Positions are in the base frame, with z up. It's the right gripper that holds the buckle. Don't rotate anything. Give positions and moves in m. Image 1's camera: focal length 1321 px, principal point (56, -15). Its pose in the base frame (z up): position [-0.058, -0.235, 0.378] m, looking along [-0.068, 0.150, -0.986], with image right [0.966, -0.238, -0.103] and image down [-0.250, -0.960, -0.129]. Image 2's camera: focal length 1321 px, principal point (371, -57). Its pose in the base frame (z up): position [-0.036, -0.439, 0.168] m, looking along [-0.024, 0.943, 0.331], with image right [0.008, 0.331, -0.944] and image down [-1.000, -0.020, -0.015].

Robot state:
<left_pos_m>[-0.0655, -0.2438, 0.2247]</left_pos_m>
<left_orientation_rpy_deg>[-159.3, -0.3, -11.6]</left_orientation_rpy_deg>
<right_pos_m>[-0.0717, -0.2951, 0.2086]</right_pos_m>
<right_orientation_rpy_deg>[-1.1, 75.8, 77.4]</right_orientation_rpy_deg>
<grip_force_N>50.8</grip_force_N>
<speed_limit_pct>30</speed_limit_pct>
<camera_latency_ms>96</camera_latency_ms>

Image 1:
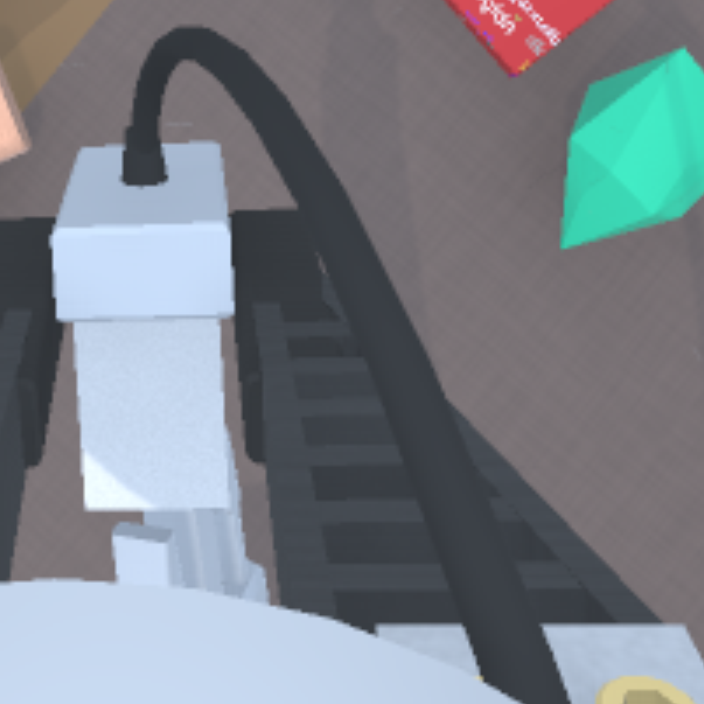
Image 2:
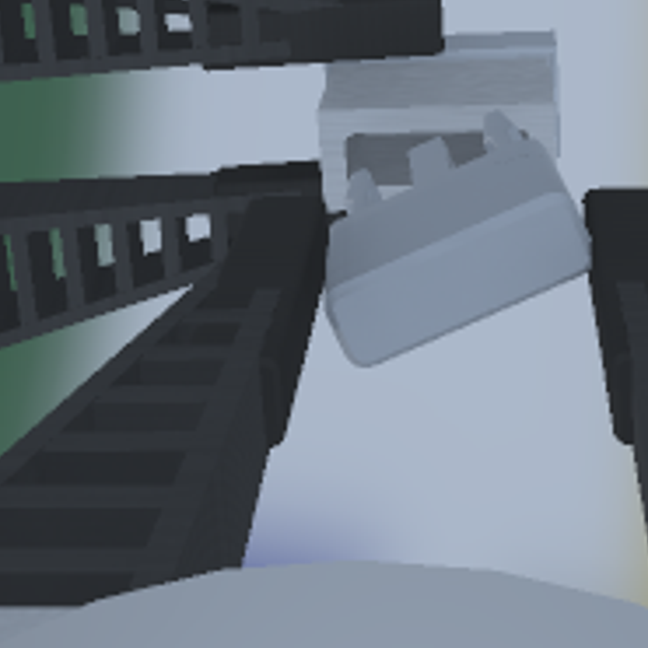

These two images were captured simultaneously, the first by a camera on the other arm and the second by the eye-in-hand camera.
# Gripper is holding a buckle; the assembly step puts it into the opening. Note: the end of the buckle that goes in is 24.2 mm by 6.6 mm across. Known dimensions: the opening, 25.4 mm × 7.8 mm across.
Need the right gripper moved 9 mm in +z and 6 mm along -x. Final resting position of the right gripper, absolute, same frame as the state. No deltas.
[-0.0777, -0.2951, 0.2176]

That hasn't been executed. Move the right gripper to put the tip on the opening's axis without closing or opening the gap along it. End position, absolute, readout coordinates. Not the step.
[-0.0729, -0.2948, 0.2084]

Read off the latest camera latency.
96 ms
